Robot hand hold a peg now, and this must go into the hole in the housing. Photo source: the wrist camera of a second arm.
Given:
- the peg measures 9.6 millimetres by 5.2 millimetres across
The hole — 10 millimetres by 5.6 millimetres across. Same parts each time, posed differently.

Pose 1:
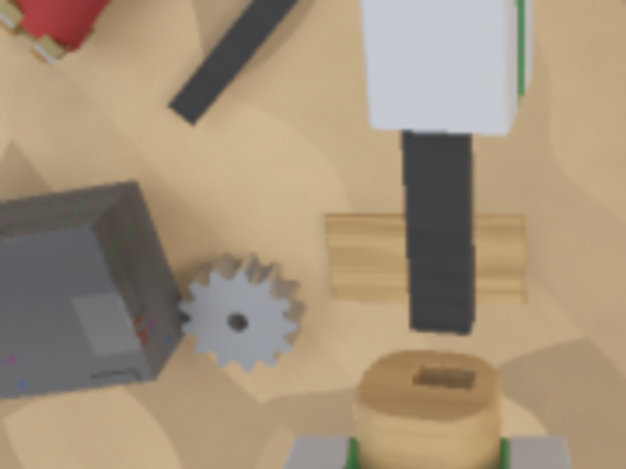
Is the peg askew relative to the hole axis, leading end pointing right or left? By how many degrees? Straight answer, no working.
0 degrees

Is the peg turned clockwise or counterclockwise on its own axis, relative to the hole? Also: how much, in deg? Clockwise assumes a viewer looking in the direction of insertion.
0 degrees
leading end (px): (443, 325)
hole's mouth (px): (445, 376)
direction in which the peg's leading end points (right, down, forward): [0.01, 0.93, 0.37]

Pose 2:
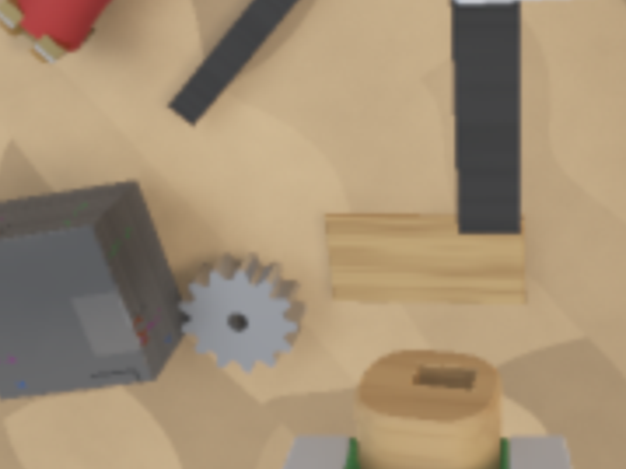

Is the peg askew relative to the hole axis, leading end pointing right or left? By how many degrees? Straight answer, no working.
0 degrees

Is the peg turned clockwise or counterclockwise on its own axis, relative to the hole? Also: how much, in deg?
5 degrees counterclockwise
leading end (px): (490, 228)
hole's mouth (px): (445, 376)
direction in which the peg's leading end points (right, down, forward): [0.02, 0.94, 0.33]

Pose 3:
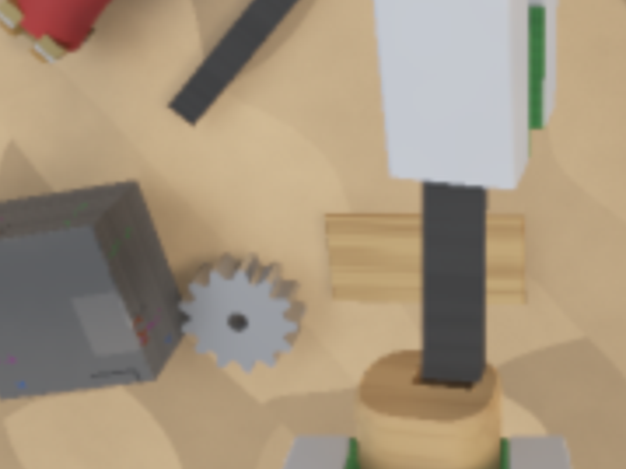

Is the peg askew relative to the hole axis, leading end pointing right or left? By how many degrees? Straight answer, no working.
2 degrees left

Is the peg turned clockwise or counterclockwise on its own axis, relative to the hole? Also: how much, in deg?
2 degrees counterclockwise
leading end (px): (453, 374)
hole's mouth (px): (445, 376)
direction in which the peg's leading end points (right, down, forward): [-0.01, 0.98, 0.21]
